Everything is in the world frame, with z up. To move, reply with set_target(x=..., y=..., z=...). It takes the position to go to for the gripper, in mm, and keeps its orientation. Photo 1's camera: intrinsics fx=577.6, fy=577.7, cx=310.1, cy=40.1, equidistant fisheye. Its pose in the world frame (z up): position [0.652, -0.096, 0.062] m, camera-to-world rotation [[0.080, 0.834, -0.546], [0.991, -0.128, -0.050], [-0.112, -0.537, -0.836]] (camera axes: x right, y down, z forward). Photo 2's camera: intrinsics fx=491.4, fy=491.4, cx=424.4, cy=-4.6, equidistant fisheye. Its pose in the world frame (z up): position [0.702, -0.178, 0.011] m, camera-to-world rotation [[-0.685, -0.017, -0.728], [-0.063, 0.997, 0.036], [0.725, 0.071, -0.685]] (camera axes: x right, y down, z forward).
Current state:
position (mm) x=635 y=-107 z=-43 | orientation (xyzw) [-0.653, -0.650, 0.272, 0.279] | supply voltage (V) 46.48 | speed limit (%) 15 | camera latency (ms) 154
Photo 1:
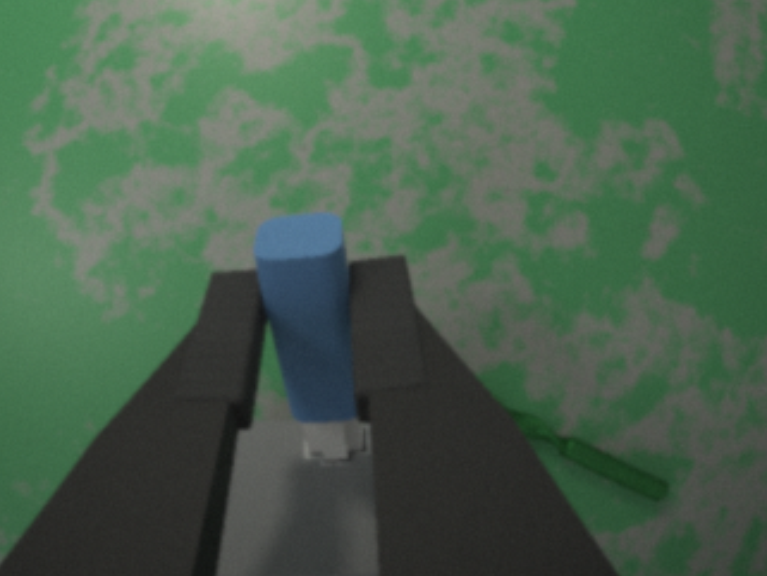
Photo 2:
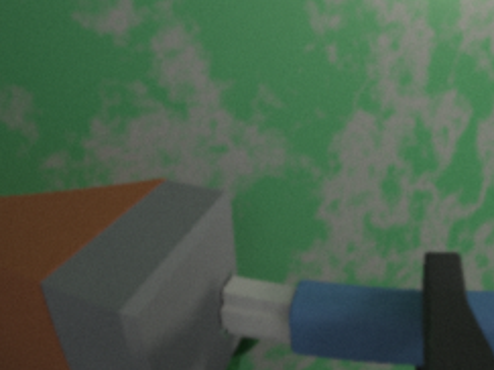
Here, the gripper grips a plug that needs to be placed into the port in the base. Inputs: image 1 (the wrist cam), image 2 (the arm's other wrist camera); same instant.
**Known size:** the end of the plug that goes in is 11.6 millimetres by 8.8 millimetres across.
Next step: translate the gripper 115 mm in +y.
set_target(x=635, y=8, z=-43)
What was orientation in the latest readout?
[-0.653, -0.650, 0.272, 0.279]
